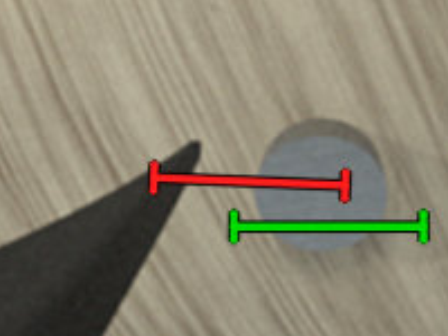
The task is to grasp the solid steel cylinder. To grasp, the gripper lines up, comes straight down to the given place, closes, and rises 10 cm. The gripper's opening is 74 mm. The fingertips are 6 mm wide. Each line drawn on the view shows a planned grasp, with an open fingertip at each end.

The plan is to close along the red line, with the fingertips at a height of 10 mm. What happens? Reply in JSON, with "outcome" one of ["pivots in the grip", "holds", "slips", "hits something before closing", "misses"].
{"outcome": "hits something before closing"}
